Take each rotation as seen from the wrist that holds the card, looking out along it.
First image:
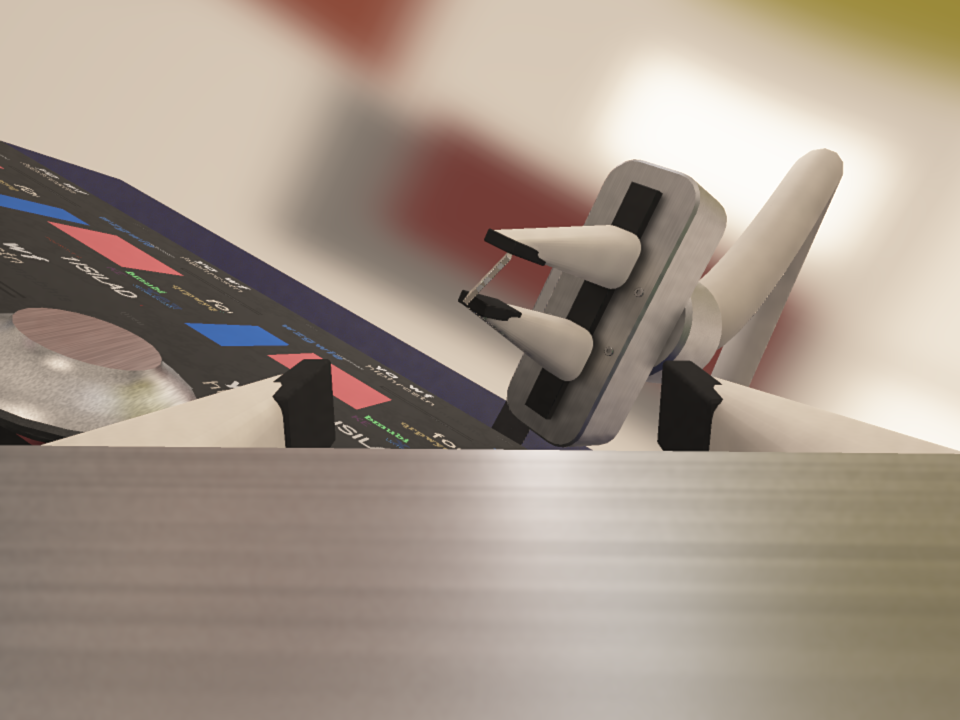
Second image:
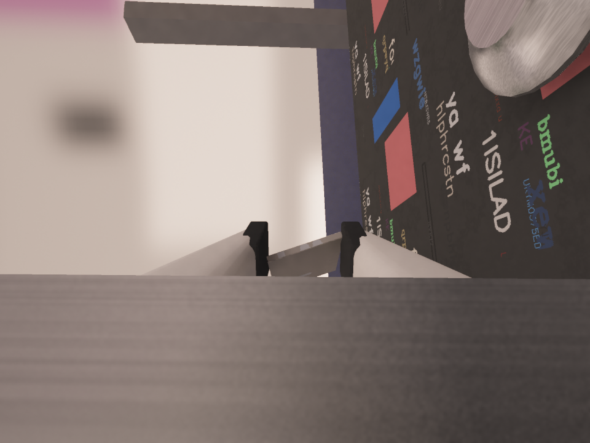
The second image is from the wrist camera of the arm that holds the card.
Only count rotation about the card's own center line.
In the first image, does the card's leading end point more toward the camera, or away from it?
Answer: toward
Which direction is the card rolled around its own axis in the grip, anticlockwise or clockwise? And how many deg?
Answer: anticlockwise, 20°
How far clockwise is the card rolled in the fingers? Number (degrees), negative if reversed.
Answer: -20
